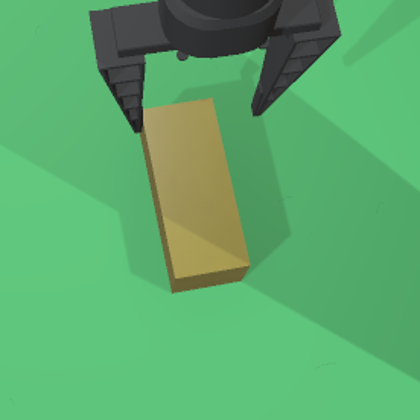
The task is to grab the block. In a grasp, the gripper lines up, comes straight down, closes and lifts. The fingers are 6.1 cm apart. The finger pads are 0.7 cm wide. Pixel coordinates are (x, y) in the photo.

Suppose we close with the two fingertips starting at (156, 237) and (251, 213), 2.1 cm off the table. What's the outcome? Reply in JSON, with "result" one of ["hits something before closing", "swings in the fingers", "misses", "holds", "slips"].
{"result": "holds"}
